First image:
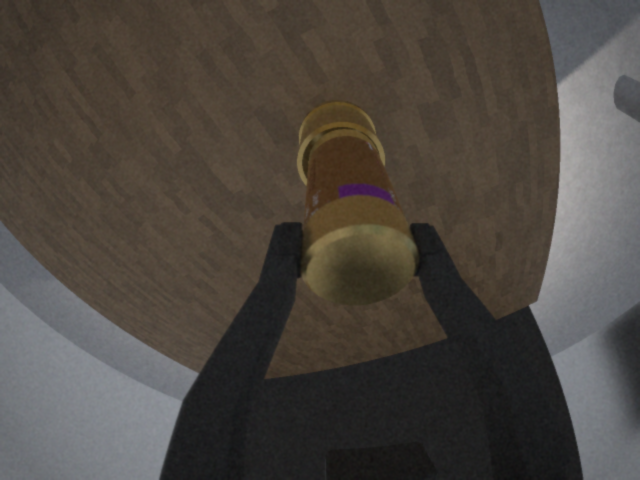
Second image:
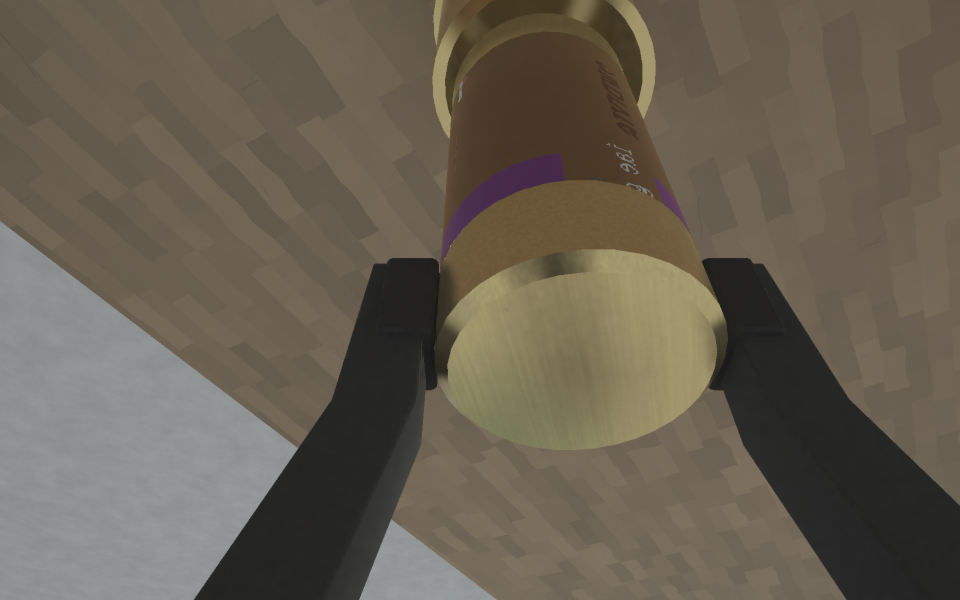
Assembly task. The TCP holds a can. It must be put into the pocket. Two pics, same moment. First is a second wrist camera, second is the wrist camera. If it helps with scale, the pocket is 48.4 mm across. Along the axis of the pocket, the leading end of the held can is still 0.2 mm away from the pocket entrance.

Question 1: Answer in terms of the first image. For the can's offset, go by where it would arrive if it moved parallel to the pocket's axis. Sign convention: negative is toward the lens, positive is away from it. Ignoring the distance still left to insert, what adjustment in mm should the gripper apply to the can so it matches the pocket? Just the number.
2
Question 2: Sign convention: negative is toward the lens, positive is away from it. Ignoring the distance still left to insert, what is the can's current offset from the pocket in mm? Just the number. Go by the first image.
-2
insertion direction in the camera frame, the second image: [0.00, -0.68, 0.74]
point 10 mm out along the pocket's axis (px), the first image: x=342, y=171
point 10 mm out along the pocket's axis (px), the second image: x=546, y=107
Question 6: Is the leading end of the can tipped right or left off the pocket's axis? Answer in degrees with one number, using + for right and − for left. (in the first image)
-0.1
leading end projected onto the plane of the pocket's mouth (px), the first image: x=343, y=160
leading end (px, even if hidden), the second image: x=537, y=99
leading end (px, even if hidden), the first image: x=343, y=160
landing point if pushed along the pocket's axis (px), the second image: x=537, y=98
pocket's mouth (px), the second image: x=543, y=89
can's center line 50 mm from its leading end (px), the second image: x=555, y=214
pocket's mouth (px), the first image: x=341, y=163
